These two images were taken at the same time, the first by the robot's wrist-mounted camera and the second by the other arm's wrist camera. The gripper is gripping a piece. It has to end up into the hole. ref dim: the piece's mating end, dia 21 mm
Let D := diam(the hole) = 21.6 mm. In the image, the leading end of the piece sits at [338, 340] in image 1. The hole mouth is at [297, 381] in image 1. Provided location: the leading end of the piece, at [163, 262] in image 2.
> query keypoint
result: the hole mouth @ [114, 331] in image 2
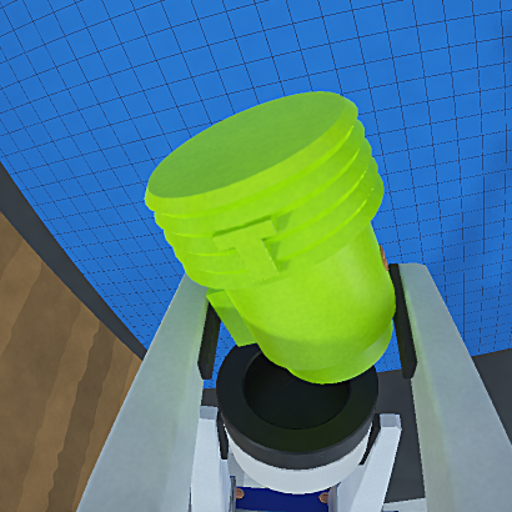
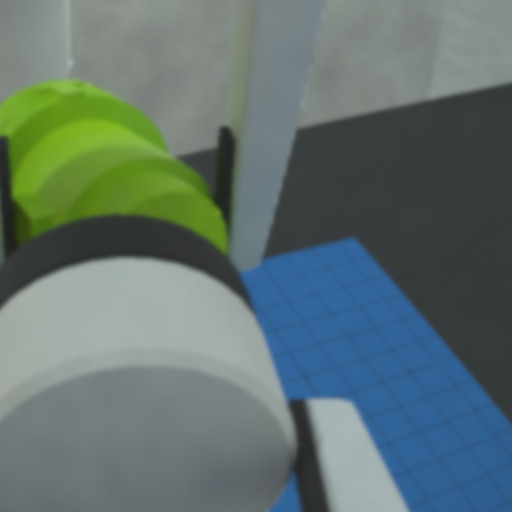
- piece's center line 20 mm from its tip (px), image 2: [103, 211]
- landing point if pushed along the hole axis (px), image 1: [335, 381]
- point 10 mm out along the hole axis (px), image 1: [296, 353]
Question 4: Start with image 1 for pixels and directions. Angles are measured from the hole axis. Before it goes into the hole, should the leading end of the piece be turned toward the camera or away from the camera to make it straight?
away
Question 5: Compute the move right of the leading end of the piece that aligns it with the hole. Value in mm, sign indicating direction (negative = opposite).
-8
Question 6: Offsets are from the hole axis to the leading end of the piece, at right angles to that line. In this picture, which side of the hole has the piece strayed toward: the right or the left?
It has strayed toward the right.
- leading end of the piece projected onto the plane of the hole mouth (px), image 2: [178, 327]
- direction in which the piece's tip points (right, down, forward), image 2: [0.43, 0.39, -0.82]
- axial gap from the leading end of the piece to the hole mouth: 14 mm
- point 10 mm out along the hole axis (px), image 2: [108, 283]
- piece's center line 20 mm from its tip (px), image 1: [298, 256]
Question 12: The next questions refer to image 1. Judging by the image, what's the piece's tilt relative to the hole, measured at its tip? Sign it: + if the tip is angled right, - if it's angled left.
20.7°
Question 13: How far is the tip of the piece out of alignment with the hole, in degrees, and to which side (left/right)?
20.7 degrees, right
